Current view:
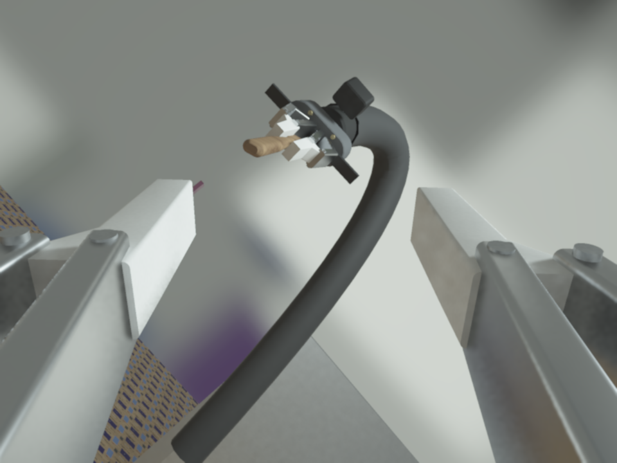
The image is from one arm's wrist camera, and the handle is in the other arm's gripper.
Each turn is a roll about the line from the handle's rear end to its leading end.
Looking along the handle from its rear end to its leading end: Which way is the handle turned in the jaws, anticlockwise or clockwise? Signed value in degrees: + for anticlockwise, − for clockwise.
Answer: -19
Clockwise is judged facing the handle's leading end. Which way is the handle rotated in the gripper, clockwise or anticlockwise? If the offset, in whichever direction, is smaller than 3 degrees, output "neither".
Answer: anticlockwise
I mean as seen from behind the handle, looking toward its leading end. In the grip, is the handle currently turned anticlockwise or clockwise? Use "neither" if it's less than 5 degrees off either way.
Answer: clockwise
